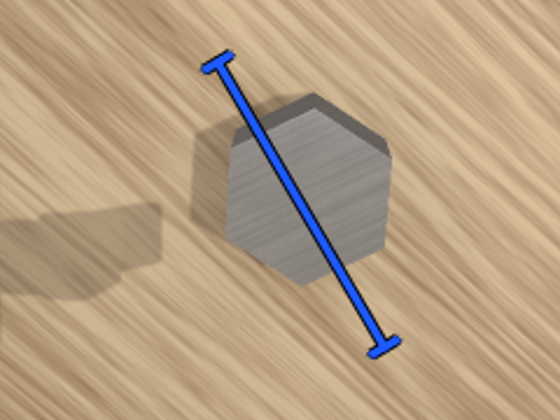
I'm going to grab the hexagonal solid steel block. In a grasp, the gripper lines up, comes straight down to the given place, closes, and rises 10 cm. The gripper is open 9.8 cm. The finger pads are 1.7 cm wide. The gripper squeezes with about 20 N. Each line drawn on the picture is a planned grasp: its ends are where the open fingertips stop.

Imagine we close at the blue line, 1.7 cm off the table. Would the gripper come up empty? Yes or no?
No
